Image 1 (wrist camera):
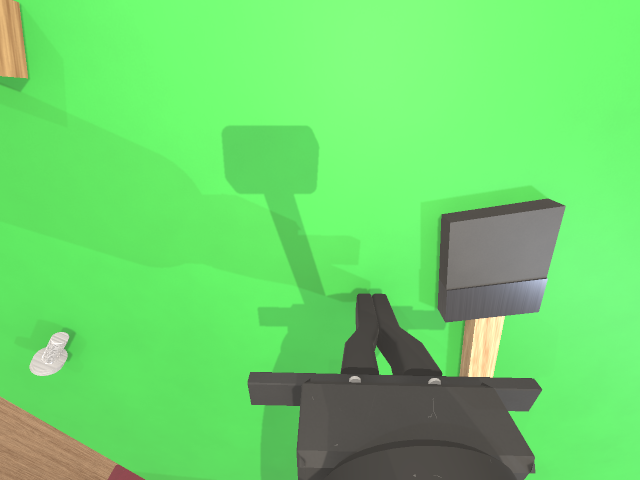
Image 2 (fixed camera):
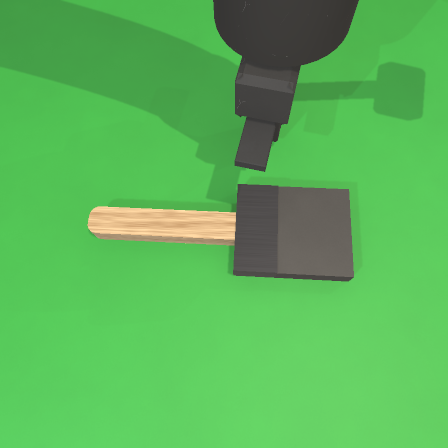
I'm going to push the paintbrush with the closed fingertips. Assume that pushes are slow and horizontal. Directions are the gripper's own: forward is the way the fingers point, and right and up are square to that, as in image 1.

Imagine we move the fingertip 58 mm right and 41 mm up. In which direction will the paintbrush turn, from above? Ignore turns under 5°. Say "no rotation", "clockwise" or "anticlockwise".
clockwise
